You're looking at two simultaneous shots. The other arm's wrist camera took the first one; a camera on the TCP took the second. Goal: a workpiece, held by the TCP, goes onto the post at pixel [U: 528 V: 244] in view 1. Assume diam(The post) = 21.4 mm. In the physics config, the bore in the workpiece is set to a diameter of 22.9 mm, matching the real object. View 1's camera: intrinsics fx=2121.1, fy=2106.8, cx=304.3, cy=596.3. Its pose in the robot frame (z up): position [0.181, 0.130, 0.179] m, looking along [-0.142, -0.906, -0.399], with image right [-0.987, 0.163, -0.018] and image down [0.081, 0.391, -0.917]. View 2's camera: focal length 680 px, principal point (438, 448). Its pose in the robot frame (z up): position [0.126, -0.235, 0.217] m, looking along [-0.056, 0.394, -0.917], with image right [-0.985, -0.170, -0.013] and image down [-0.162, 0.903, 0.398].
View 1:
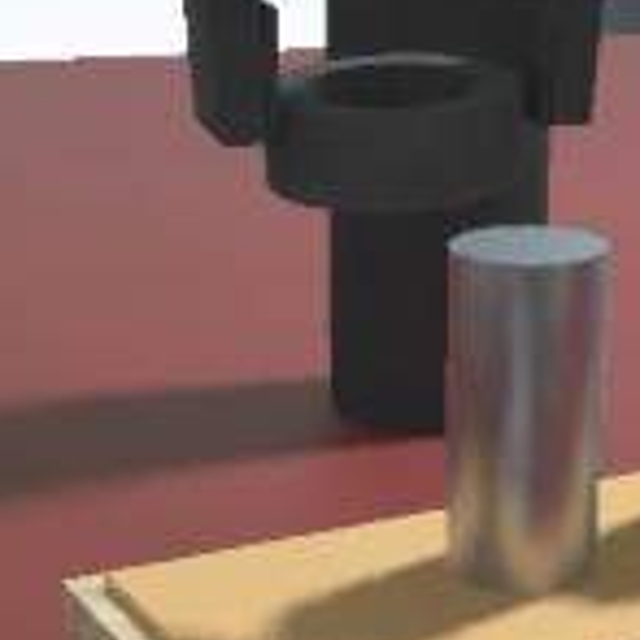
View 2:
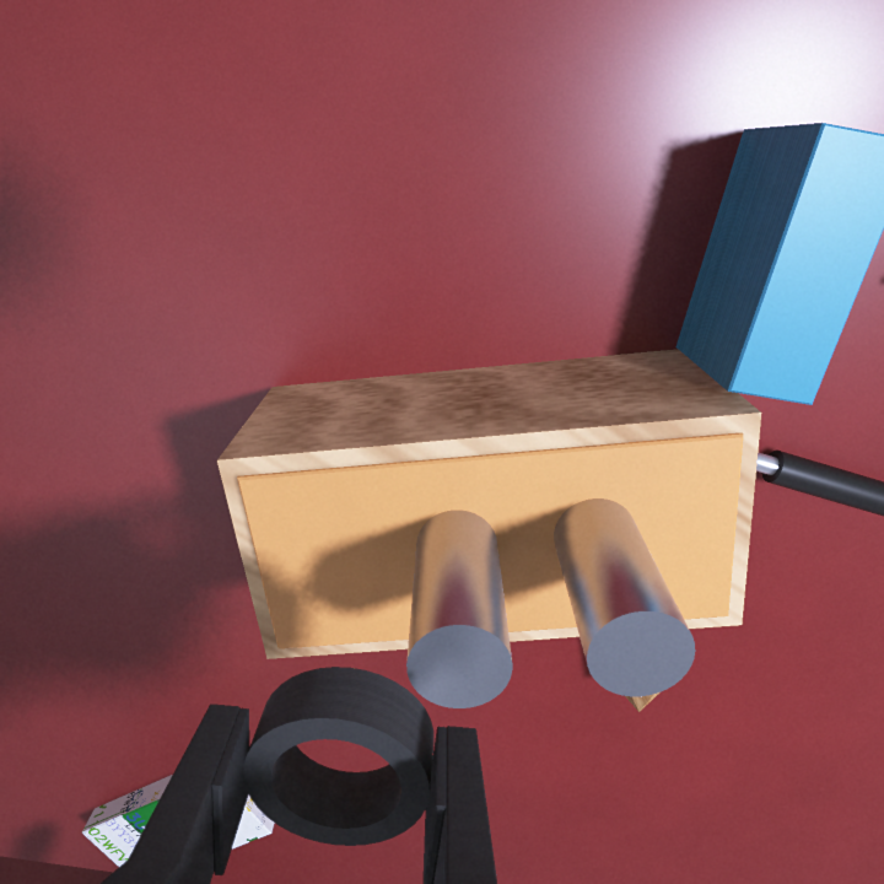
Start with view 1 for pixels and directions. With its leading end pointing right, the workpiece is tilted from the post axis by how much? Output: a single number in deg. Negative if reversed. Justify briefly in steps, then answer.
Leading end at (394, 176)
10 mm back along its center line: (391, 98)
If it were straight, that would be at (394, 97)
The difference has a component of 2.0 px left
At about 8.0 px/mm, that's 2.0 / 8.0 = 0.2 mm
Its back end leans asin(0.2 / 10) = 1° that way, so its leading end points right
Answer: 1

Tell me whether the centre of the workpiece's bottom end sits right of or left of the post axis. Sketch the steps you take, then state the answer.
Leading end at (394, 176), post at (528, 244)
Gap along the axis ≈ 12.1 mm
Pushed straight on, it lands at (394, 268)
Its miss has a component of 133.8 px left
Scale that way ≈ 7.61 px/mm
Offset = 133.8 / 7.61 = 17.6 mm
Answer: left

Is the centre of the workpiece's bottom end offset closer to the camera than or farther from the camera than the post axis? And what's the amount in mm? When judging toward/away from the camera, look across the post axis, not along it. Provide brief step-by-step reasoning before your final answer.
View 1: leading end at (394, 176), post at (528, 244)
View 2: leading end at (348, 730), post at (459, 667)
Let g be the gap along the axis, d the offset away from view 1's camera, and s the offset to the right in view 1
s ≈ -17.6 mm
In view 1 it looks 8.5 mm out along the axis: 0.97 g + 0.24 d + 0.01 s = 8.5
In view 2 it looks 11.0 mm out along the axis: 0.66 g - 0.68 d + 0.32 s = 11.0
Solving: g = 12.1 mm, d = -12.7 mm
Answer: closer, 12.7 mm

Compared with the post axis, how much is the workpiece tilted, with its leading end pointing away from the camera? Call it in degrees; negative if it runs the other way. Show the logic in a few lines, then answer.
If it were straight, the workpiece would be seen about 78° from end-on
It's seen about 74° from end-on
Its back end leans 78 - 74 = 4° closer to the camera, so its leading end points farther from the camera
Answer: 4
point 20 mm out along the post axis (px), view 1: (532, 95)
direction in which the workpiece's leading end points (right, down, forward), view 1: [0.05, 0.89, 0.46]
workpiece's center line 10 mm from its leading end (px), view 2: (338, 776)
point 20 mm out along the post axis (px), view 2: (461, 747)
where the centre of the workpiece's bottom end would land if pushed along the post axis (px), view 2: (356, 684)
